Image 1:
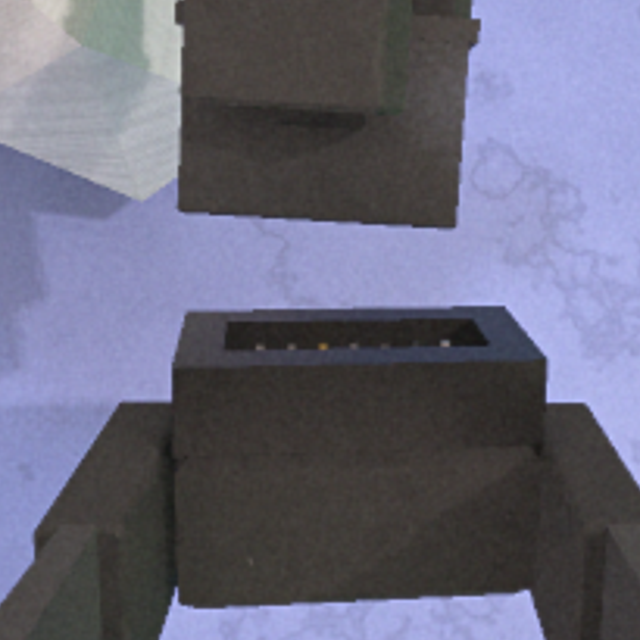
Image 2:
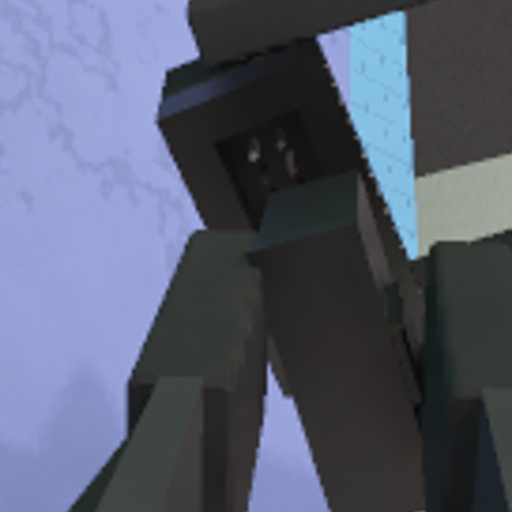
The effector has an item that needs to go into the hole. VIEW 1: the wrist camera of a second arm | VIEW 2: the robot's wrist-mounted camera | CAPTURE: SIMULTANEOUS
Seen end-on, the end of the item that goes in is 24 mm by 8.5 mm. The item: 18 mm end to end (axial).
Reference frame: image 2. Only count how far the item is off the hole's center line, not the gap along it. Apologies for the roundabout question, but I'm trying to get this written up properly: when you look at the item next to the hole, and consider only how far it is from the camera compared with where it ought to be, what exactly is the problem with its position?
It's too far from the camera
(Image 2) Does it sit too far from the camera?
Yes.
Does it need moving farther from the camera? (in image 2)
No.
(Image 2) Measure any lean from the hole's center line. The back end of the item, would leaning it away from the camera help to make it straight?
Yes
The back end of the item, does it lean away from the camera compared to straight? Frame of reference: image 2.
No
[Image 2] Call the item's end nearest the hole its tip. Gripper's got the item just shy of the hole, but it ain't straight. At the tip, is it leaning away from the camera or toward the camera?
Away
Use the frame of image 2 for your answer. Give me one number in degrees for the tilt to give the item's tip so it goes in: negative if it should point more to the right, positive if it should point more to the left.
+6°
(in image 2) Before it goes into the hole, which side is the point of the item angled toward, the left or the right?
It's angled toward the right.
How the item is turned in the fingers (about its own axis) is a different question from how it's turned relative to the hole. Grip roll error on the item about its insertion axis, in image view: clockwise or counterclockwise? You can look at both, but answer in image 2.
counterclockwise
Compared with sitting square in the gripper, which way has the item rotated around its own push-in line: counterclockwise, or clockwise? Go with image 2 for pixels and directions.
It has rotated counterclockwise, by 19 degrees.
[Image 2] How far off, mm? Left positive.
-3.4 mm
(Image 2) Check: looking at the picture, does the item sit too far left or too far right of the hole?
Too far right
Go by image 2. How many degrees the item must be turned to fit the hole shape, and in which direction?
6° counterclockwise
